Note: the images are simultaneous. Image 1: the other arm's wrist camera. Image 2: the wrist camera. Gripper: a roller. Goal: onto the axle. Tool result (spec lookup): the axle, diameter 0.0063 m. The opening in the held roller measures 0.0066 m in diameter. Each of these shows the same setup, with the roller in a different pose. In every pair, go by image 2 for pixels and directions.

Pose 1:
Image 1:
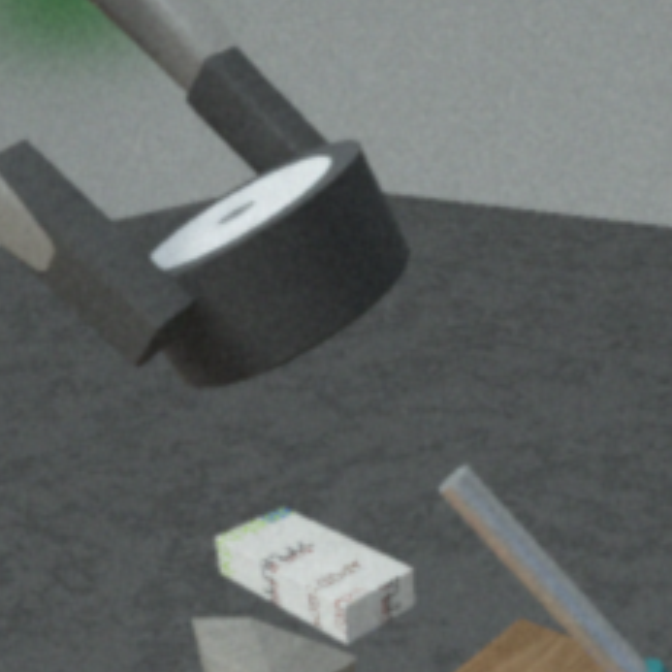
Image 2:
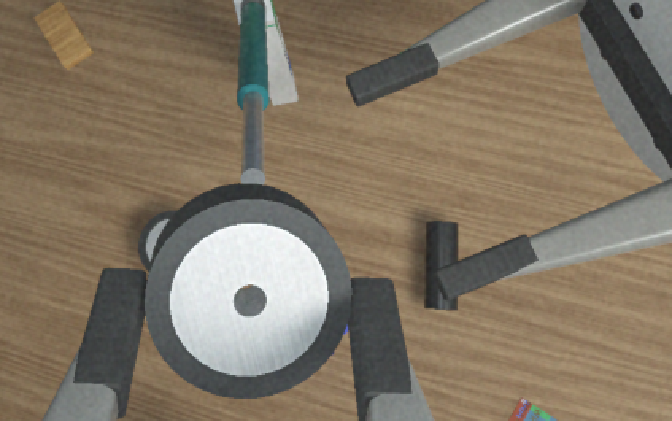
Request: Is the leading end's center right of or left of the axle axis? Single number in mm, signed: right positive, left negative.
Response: -2.0
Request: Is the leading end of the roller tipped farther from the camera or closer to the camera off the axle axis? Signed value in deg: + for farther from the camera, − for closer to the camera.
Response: 20
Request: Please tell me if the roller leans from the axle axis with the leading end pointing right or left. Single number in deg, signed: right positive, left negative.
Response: -5
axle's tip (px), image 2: (253, 179)
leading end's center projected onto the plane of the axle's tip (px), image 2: (245, 187)
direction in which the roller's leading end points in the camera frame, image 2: [-0.11, -0.13, 0.98]

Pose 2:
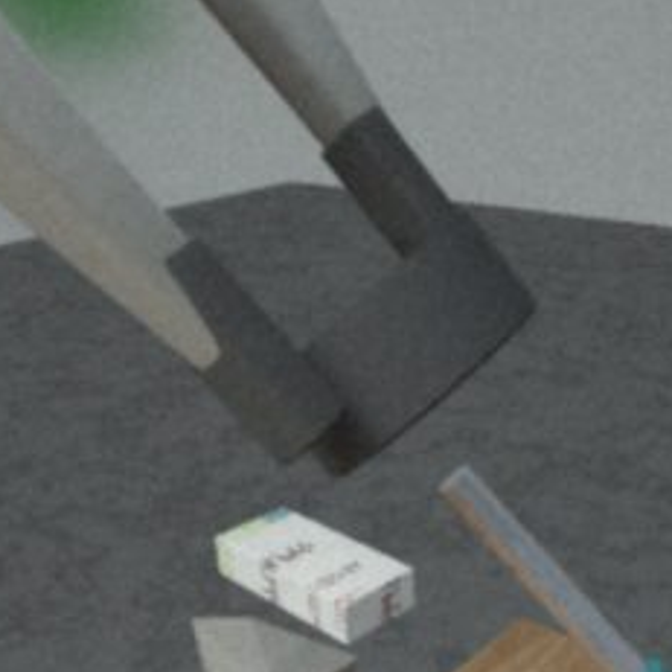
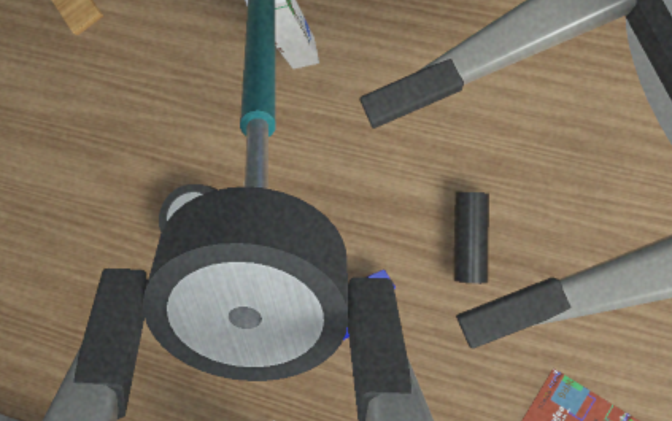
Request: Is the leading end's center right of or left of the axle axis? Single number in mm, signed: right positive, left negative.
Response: -0.3
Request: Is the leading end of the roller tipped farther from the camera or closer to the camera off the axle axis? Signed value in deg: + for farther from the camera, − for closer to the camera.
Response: 0
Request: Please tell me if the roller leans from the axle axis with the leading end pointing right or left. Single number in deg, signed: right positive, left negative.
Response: 4
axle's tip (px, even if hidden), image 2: (254, 244)
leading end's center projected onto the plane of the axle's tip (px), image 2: (253, 216)
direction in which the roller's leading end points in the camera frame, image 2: [0.07, -0.59, 0.81]

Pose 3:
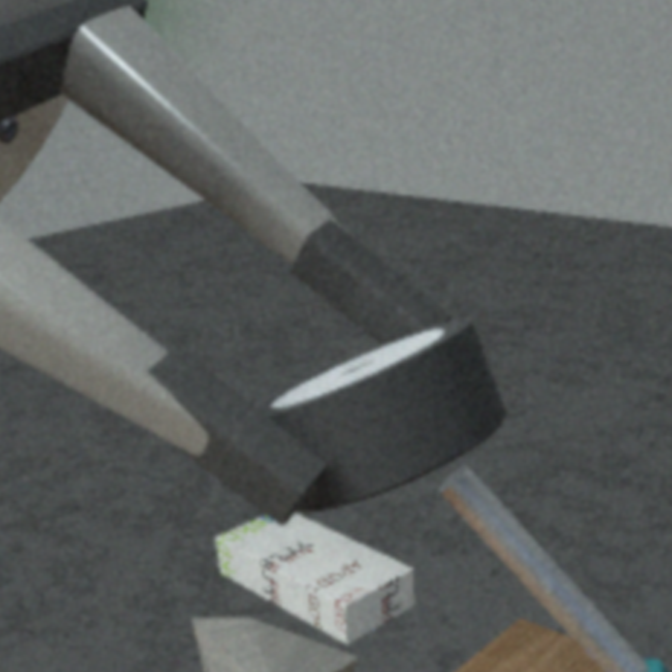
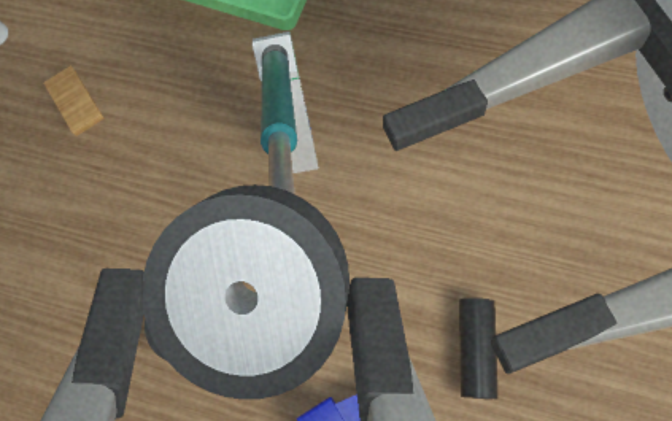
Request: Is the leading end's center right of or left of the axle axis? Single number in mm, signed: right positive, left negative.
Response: -6.0
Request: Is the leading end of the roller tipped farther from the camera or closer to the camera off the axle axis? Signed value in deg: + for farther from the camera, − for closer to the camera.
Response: 17
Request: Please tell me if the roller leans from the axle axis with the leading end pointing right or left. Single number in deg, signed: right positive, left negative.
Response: 9
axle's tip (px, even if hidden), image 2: (283, 219)
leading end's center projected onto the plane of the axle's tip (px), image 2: (256, 260)
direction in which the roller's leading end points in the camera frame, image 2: [0.15, -0.06, 0.99]

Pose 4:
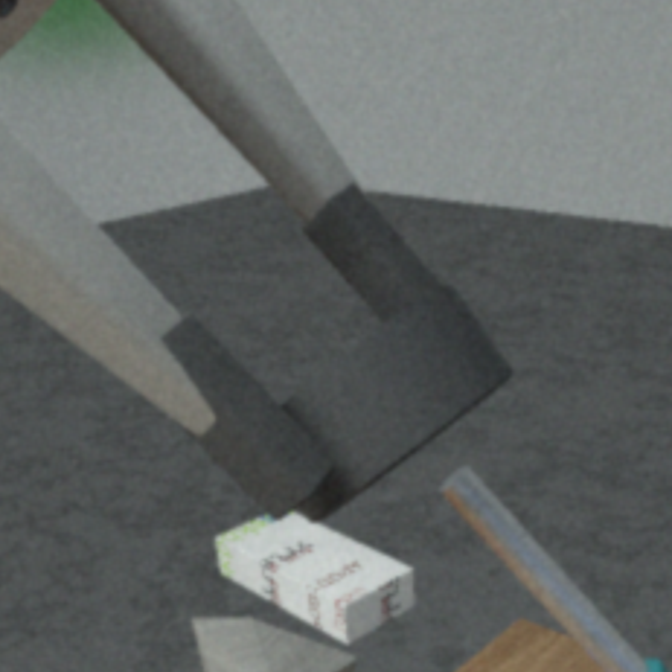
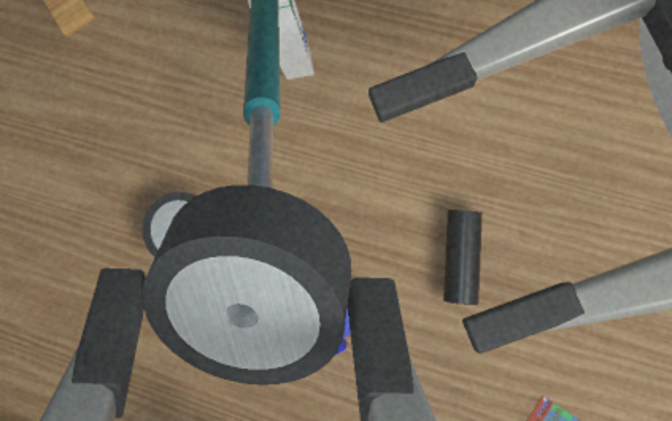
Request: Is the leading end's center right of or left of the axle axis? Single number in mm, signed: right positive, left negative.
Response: 0.0
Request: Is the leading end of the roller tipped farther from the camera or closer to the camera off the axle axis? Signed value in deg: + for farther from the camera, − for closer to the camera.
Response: 0
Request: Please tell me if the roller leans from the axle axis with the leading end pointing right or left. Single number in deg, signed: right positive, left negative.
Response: 10
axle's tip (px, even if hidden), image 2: (258, 228)
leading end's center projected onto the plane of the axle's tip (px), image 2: (258, 235)
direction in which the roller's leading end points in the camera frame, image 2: [0.17, -0.53, 0.83]

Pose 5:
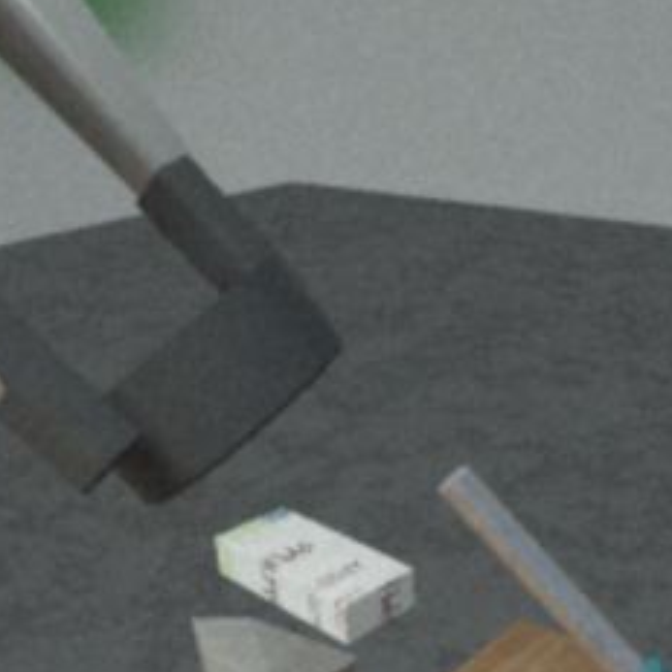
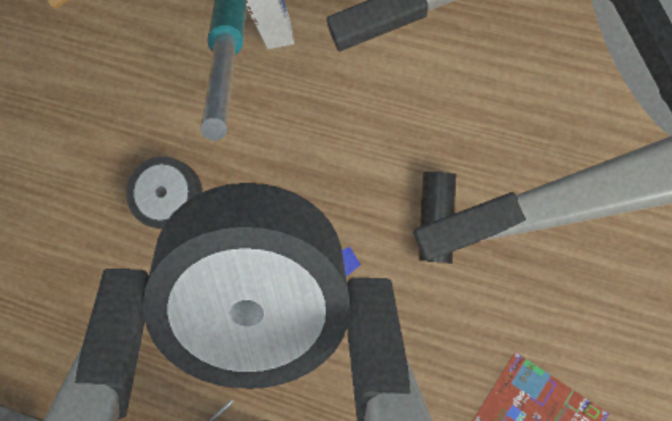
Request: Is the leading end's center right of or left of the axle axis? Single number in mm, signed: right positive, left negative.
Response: 10.3
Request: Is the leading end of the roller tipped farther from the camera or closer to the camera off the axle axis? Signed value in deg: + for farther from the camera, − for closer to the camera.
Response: 5
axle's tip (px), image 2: (213, 129)
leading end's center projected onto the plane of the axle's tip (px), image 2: (252, 183)
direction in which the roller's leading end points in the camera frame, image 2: [0.00, -0.46, 0.89]
